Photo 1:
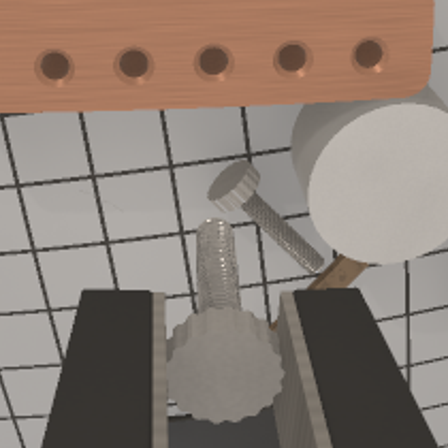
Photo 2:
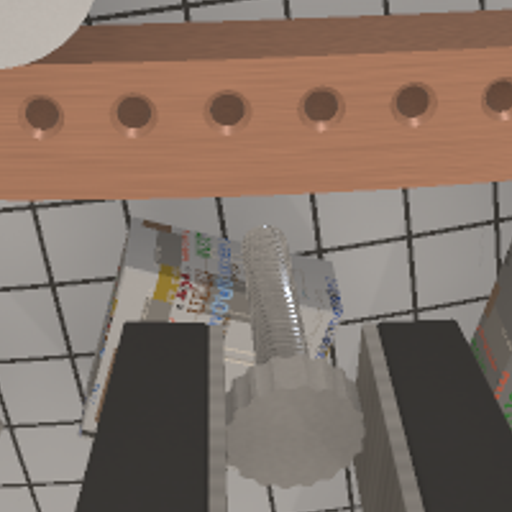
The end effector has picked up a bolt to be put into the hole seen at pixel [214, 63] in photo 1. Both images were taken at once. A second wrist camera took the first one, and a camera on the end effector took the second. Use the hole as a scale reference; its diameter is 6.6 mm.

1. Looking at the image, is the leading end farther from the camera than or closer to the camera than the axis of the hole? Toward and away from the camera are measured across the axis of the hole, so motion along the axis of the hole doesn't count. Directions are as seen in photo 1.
farther

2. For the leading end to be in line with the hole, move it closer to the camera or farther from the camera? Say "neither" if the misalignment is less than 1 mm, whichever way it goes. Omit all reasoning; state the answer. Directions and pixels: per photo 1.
closer

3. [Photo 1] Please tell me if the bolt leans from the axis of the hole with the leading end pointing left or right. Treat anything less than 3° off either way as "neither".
neither

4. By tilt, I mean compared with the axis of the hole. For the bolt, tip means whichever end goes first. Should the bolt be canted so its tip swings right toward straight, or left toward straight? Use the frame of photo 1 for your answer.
Left

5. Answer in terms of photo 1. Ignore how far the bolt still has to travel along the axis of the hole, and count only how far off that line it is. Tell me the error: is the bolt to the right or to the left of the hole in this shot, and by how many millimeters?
To the left, 4.9 millimeters

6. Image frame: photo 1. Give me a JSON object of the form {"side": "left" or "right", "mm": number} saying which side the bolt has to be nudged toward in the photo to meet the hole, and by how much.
{"side": "right", "mm": 4.9}

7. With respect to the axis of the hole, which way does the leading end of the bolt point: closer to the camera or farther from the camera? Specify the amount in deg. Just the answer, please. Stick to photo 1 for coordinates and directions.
farther, 3°

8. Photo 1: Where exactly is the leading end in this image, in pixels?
(214, 233)

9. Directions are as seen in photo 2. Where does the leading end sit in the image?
(264, 243)

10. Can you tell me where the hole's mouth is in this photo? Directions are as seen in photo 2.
(227, 112)

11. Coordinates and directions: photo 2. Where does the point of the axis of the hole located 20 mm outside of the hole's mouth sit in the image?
(229, 155)

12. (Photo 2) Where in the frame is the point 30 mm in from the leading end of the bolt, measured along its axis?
(286, 389)

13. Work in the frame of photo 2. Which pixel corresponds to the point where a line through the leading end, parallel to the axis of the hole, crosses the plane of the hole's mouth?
(248, 79)

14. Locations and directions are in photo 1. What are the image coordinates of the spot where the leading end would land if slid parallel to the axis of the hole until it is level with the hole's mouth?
(196, 91)

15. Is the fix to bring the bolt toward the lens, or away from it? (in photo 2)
Away from the lens, 6.6 mm.

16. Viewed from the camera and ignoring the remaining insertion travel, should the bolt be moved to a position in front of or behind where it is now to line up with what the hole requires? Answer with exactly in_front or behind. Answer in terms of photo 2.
behind

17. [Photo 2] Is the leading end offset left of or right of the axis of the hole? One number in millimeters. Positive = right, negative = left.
4.3
